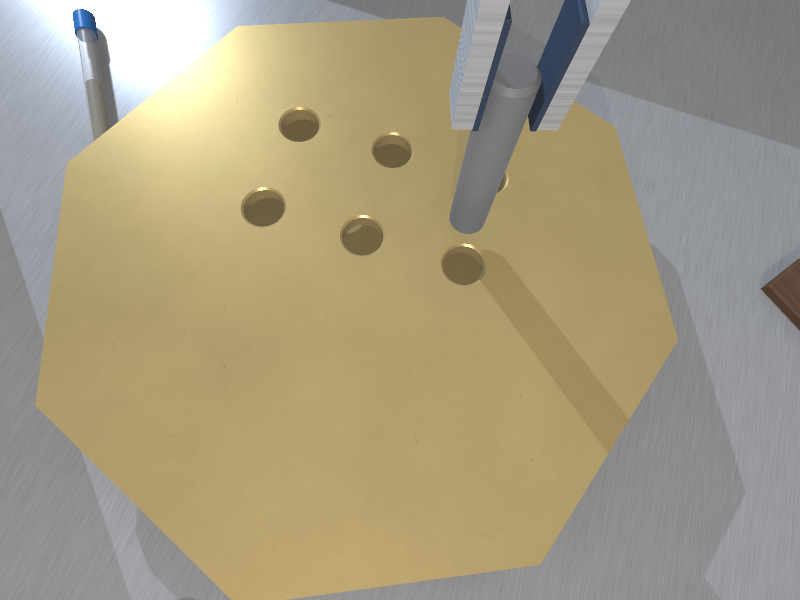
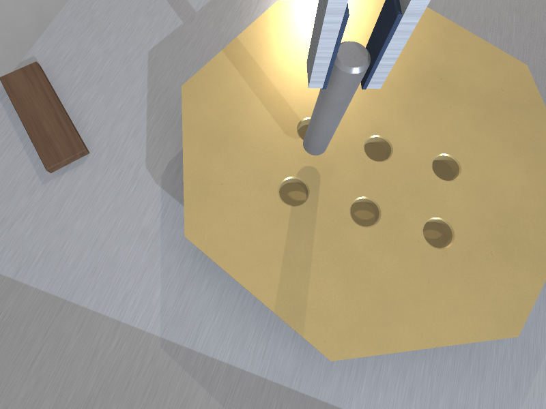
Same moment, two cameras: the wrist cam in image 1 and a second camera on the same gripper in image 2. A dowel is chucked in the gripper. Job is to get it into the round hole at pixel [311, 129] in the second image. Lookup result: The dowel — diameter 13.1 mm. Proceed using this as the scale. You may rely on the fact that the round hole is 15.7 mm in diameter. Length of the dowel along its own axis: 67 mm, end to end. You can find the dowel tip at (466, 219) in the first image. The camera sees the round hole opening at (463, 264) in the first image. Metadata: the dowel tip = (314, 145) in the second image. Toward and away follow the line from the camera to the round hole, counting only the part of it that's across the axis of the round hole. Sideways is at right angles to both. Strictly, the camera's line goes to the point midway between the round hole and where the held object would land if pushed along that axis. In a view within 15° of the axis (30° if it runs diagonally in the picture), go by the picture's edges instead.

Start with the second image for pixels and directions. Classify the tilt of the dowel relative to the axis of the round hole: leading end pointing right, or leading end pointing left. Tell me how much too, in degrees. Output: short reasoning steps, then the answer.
Leading end at (314, 145)
50 mm back along its center line: (338, 87)
If it were straight, that would be at (336, 82)
The difference has a component of 3.8 px right
At about 2.59 px/mm, that's 3.8 / 2.59 = 1.5 mm
Its top leans asin(1.5 / 50) = 2° that way, so its leading end points left
=> 2° left
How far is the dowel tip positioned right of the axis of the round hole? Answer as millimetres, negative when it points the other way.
4.3
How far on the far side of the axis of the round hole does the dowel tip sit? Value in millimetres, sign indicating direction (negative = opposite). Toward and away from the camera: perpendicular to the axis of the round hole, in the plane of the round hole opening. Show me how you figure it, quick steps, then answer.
The second image: leading end at (314, 145), round hole at (311, 129)
The first image: leading end at (466, 219), round hole at (463, 264)
Let g be the gap along the axis, d the offset away from the second image's camera, and s the offset to the right in the second image
s ≈ 4.3 mm
In the second image it looks -7.4 mm out along the axis: 0.54 g + 0.84 d - 0.02 s = -7.4
In the first image it looks 15.3 mm out along the axis: 0.41 g - 0.91 d - 0.13 s = 15.3
Solving: g = 8.0 mm, d = -13.8 mm
=> -13.8
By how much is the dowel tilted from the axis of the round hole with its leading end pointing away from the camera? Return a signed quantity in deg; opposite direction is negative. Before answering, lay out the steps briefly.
If it were straight, the dowel would be seen about 30° from end-on
It's seen about 28° from end-on
Its top leans 30 - 28 = 2° closer to the camera, so its leading end points farther from the camera
=> 2
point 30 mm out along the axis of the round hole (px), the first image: (480, 229)
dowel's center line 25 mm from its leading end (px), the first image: (479, 180)
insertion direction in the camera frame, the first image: [-0.04, 0.30, 0.95]
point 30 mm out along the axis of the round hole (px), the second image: (321, 97)
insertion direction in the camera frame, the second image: [-0.04, 0.31, 0.95]
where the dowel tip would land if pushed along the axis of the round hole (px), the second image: (312, 152)
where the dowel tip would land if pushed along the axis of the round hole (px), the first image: (462, 229)
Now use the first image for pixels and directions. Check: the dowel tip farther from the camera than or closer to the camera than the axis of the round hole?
farther
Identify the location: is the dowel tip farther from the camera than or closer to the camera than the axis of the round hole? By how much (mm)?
13.4 mm farther
